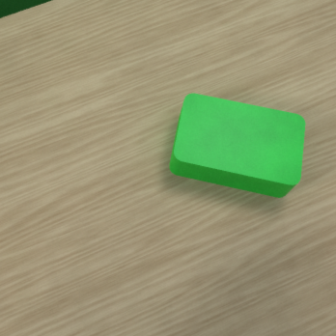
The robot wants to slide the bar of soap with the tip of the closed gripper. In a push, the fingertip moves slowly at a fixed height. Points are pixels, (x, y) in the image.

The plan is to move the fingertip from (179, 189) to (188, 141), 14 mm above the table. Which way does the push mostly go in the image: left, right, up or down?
up

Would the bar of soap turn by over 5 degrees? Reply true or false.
true
